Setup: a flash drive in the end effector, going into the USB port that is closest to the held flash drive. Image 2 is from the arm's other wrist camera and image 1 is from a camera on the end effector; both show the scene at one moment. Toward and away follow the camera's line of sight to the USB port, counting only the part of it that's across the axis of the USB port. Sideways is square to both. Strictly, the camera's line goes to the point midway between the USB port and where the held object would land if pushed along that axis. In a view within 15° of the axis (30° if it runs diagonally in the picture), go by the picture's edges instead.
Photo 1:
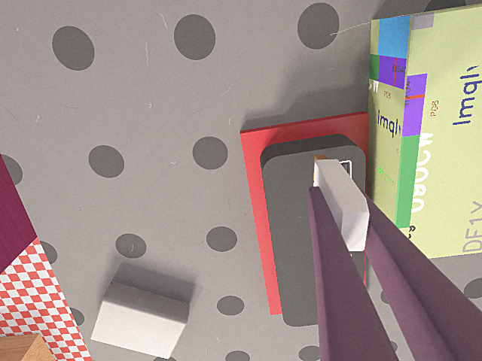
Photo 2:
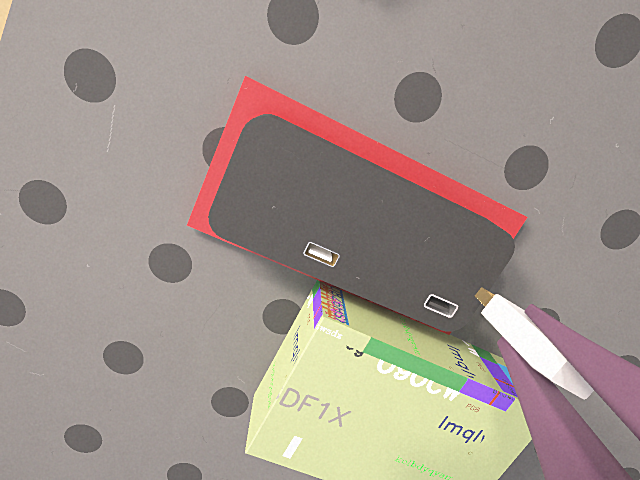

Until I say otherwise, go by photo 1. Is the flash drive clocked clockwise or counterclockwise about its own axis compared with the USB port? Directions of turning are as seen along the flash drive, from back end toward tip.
clockwise
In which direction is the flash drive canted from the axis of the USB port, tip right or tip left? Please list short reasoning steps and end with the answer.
Tip at (319,167)
50 mm back along its center line: (353,232)
If it were straight, that would be at (361,233)
The difference has a component of 7.6 px left
At about 3.43 px/mm, that's 7.6 / 3.43 = 2.2 mm
Its back end leans asin(2.2 / 50) = 3° that way, so its tip points right
So: right
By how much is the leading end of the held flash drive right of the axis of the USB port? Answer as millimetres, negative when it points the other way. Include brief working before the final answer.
Tip at (319,167), USB port at (344,174)
Gap along the axis ≈ 9.3 mm
Pushed straight in, it lands at (314,159)
Its miss has a component of 32.3 px left
Scale that way ≈ 2.11 px/mm
Offset = 32.3 / 2.11 = 15.3 mm
So: -15.3
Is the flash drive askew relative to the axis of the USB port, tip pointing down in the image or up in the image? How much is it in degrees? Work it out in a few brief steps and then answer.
Tip at (319,167)
50 mm back along its center line: (353,232)
If it were straight, that would be at (361,233)
The difference has a component of 1.5 px up in the image
At about 2.91 px/mm, that's 1.5 / 2.91 = 0.5 mm
Its back end leans asin(0.5 / 50) = 1° that way, so its tip points down in the image
So: down, 1 degree
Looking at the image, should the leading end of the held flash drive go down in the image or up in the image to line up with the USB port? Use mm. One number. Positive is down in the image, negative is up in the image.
7.8
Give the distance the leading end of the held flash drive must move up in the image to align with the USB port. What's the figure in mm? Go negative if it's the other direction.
-7.8
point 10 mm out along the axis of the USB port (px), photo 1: (351,183)
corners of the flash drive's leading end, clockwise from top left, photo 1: (314,154), (325,154), (323,179), (313,179)
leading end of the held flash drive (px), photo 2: (489,298)
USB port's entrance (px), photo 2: (441,306)
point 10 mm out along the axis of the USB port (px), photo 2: (449,318)
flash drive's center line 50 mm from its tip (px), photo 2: (576,380)
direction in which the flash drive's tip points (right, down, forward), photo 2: [-0.08, -0.31, 0.95]
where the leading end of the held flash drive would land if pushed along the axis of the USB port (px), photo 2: (479,287)
